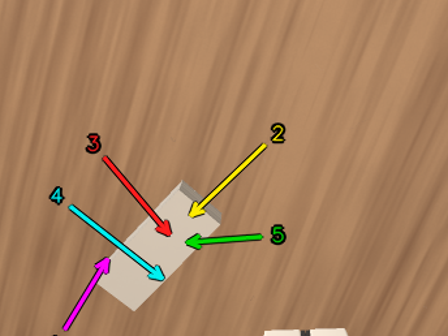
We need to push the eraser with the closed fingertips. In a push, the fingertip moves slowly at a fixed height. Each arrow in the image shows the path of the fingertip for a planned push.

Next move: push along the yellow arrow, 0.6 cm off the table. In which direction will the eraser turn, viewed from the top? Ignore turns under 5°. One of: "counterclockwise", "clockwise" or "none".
none
